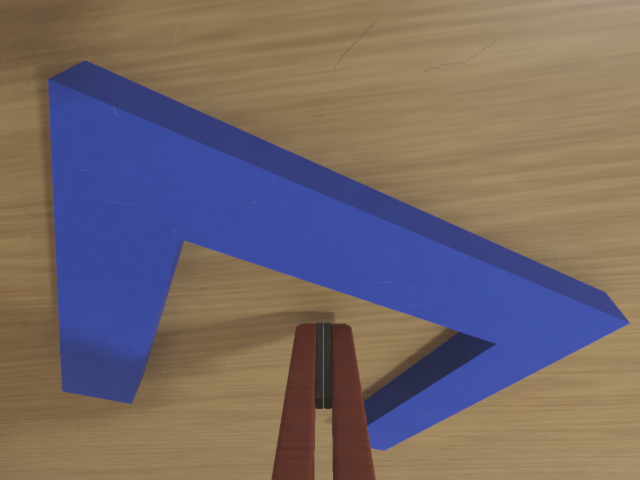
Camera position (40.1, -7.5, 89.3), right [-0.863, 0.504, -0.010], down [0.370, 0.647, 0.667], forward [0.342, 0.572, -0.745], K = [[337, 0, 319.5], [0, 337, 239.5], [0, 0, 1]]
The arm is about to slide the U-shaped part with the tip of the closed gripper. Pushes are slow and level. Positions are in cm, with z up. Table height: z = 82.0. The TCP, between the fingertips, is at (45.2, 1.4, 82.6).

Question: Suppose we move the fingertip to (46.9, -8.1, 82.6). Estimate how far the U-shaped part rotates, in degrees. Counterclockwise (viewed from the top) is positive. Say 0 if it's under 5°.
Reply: 0
